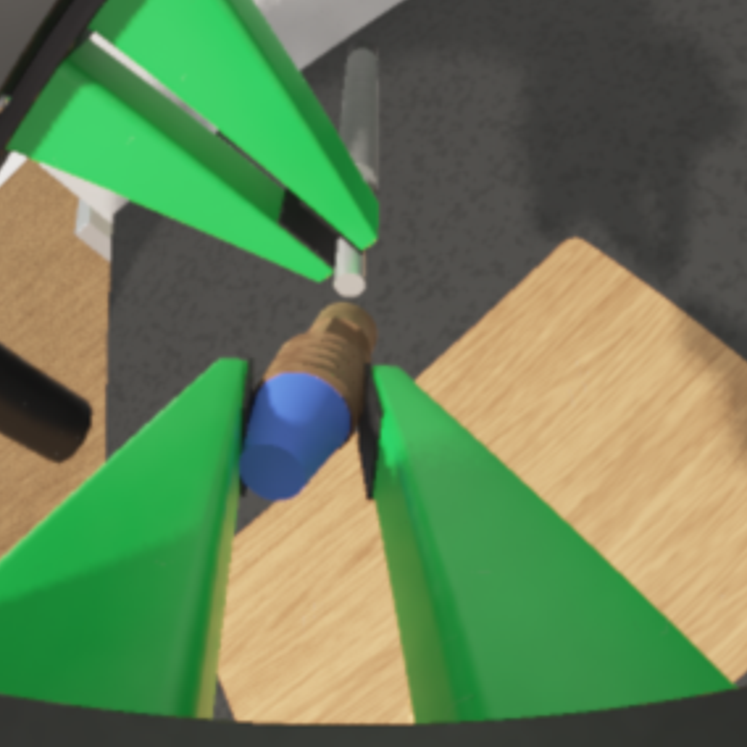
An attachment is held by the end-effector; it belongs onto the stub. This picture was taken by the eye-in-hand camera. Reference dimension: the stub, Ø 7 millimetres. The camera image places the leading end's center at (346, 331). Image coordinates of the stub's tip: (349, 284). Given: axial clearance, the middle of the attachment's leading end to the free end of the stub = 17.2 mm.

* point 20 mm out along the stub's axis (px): (345, 345)
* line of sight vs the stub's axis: 39°
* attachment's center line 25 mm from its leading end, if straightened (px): (339, 424)
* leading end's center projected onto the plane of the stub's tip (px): (350, 280)

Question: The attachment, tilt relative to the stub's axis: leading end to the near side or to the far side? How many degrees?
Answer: far side, 18°

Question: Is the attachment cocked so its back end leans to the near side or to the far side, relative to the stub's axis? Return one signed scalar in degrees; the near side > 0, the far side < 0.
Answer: 18

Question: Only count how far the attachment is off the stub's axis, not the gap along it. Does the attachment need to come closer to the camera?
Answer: No.
